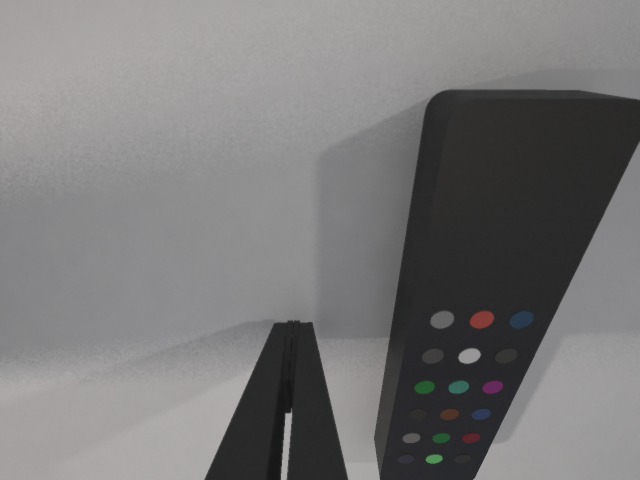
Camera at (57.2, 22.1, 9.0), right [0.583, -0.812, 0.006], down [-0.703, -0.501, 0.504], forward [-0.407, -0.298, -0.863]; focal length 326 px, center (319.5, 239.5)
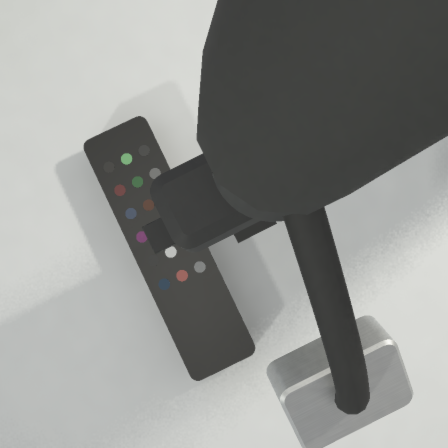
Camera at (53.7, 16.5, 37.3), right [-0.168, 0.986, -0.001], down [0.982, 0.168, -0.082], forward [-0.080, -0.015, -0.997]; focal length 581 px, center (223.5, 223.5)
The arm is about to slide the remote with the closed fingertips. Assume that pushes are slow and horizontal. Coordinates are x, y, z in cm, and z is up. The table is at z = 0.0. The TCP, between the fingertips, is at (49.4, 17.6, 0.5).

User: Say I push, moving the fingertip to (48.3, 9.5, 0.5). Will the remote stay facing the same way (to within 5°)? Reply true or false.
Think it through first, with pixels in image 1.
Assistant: The push goes from (294, 336) to (430, 424).
In image 1, it goes mostly right.
The center of mass is at (456, 343). Projected to the push's height, it's at (453, 336).
The push's line passes below the center of mass.
Pushing right, below the center of mass, turns it counterclockwise.
Answer: false

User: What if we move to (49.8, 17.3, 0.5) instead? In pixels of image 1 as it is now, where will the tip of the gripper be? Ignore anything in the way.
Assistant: (306, 332)

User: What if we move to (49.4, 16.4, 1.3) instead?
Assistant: (321, 365)

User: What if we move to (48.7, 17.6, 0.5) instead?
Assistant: (283, 347)
